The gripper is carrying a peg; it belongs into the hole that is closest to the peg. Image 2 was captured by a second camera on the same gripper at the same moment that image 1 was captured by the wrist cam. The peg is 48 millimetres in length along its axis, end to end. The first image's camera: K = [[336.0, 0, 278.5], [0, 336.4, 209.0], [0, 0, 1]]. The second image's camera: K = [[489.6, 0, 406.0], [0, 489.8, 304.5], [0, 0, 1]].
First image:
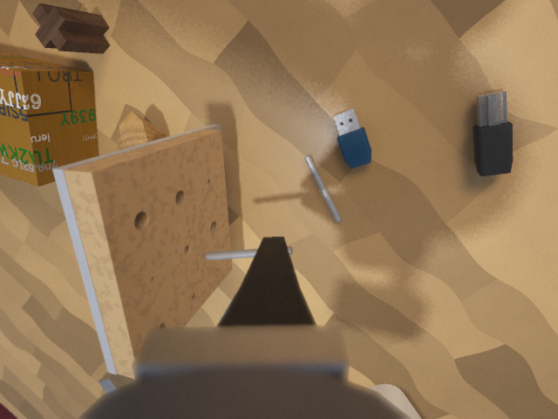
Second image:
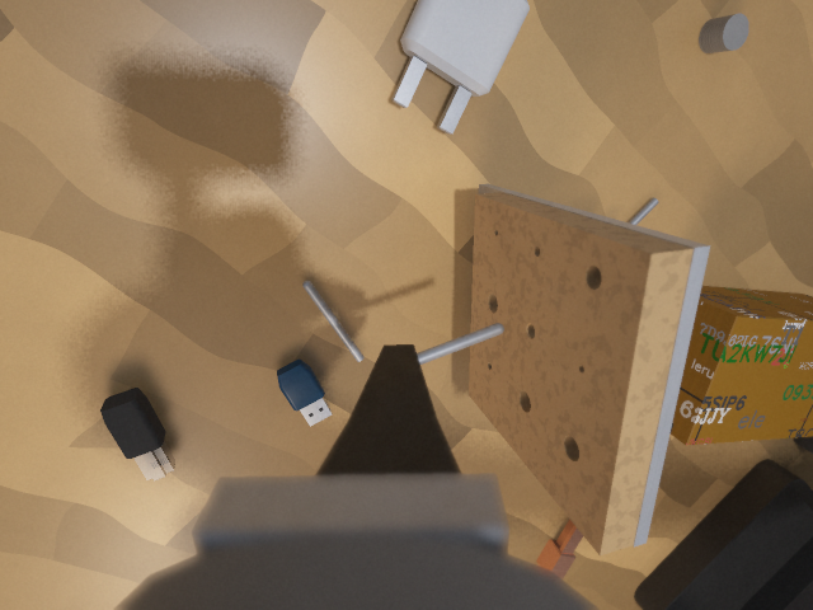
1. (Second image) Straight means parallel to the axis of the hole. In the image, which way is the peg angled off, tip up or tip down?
Tip up
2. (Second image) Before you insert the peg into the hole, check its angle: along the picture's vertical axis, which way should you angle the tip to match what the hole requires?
Down
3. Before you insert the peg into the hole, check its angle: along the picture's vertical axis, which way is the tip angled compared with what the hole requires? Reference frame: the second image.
Up
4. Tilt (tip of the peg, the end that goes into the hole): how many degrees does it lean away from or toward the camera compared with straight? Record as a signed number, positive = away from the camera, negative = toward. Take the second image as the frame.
-6°
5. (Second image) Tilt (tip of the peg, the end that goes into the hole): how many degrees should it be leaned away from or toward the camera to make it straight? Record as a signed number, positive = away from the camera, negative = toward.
6°
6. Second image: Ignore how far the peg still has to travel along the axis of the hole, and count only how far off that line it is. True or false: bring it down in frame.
True
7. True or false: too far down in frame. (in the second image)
False
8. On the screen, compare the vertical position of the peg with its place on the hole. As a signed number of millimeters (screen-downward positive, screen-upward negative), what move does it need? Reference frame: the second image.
+3 mm
